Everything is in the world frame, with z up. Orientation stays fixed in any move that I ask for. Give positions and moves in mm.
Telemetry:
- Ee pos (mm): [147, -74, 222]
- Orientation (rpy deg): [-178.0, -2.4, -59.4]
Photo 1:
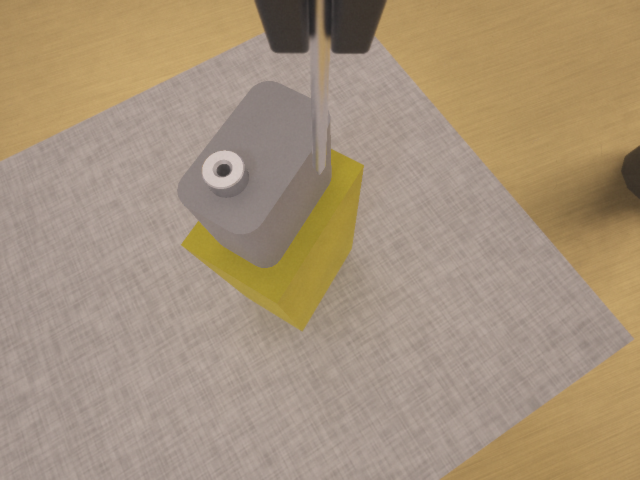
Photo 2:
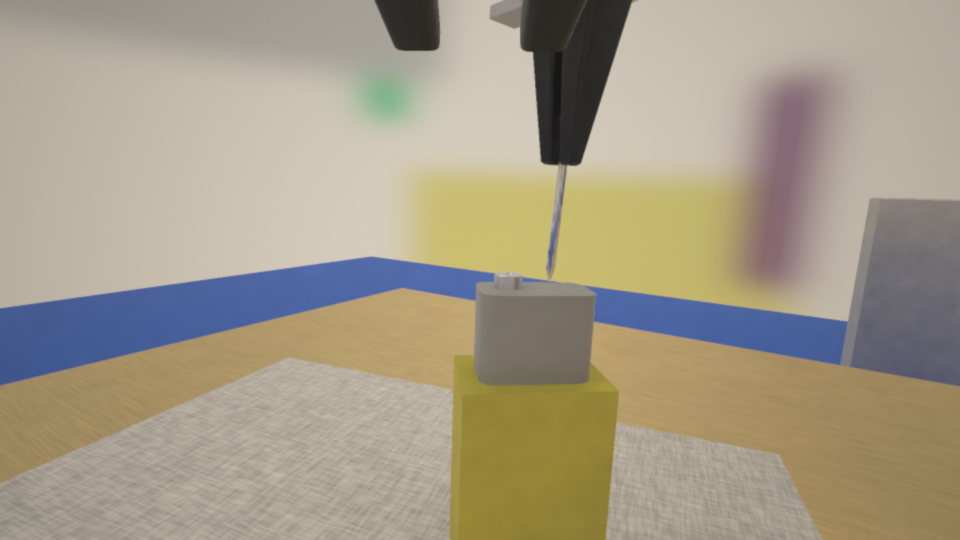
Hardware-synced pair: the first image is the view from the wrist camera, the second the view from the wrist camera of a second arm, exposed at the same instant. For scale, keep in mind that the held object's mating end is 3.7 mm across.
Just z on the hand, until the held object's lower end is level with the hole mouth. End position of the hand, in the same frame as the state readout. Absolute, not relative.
[147, -74, 220]
